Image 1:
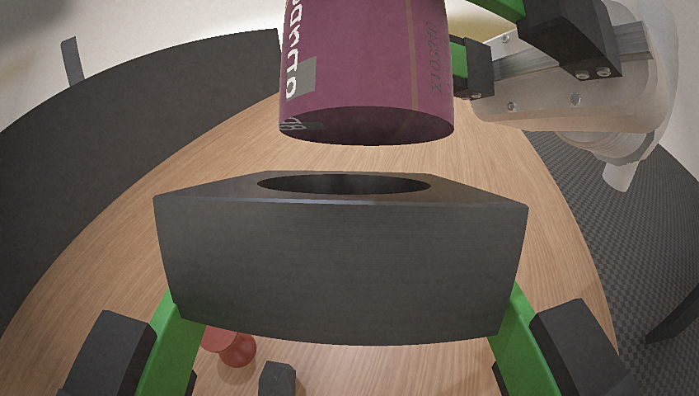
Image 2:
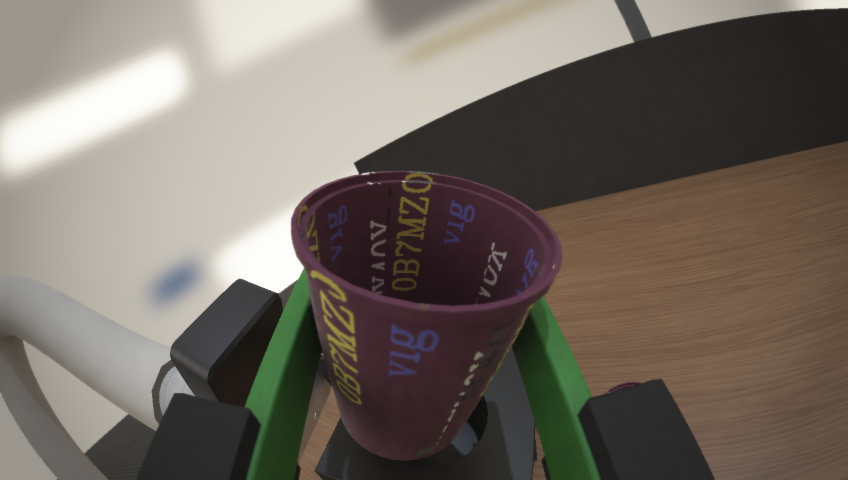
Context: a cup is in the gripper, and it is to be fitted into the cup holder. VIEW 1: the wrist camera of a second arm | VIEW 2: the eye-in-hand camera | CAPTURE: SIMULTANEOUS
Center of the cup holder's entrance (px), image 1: (344, 181)
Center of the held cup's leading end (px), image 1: (366, 132)
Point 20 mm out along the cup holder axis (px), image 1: (345, 103)
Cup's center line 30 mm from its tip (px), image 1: (365, 25)
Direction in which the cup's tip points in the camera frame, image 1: [-0.01, 1.00, 0.05]
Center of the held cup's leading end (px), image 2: (402, 402)
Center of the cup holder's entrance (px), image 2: (425, 410)
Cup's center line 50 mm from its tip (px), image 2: (420, 280)
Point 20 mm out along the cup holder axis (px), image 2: (425, 379)
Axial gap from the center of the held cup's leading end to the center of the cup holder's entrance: 12.1 mm
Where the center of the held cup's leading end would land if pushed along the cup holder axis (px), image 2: (404, 419)
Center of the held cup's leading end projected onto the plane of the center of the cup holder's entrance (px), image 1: (365, 184)
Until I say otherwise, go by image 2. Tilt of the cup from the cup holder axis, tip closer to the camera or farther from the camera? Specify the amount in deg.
Farther, 2°
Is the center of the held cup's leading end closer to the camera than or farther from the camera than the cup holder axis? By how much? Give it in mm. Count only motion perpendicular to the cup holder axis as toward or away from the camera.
Closer, 3.3 mm
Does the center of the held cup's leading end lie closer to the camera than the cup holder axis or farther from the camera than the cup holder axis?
Closer
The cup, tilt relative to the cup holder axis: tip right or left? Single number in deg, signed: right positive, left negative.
-7
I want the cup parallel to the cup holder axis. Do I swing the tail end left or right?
Left
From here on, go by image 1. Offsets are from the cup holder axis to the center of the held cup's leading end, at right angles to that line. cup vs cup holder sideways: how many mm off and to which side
5.2 mm, right
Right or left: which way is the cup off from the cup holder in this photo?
It's off to the right.
